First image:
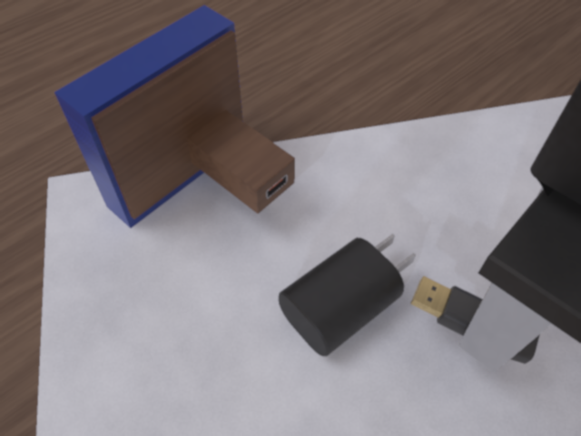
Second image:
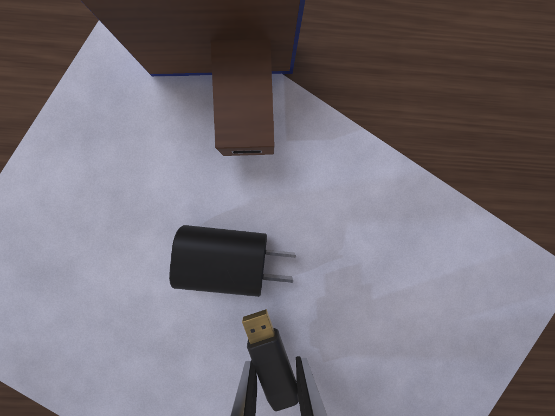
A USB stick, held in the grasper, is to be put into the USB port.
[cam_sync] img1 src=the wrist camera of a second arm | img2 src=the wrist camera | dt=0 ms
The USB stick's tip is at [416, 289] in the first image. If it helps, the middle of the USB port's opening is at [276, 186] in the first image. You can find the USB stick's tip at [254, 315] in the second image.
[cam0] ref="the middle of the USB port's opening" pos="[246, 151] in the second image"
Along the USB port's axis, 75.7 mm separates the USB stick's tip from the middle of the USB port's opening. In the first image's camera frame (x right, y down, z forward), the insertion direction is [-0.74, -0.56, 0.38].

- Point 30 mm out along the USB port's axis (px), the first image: [328, 224]
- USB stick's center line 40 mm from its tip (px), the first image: [512, 337]
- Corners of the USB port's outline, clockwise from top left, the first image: [266, 191], [286, 174], [286, 182], [267, 198]
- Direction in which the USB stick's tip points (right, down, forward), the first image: [-0.89, -0.44, 0.15]
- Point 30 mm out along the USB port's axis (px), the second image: [249, 217]
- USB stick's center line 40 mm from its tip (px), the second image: [280, 386]
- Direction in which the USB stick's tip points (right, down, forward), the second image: [-0.31, -0.94, -0.15]
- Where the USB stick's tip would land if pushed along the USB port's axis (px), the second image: [247, 152]
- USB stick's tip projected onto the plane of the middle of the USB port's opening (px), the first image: [277, 187]

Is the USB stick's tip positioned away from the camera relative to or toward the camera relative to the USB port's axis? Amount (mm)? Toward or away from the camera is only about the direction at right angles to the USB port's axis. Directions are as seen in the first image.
Away, 0.9 mm

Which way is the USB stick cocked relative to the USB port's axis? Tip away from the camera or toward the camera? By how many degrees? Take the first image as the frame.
Toward, 14 degrees

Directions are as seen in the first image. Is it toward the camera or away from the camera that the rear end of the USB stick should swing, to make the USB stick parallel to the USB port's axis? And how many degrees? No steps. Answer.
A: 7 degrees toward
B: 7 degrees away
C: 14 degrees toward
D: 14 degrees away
C

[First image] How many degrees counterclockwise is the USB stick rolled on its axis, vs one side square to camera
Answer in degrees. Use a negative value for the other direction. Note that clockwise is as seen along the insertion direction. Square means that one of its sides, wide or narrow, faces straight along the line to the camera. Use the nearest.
-30

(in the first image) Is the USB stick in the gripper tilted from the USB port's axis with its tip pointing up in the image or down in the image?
Down
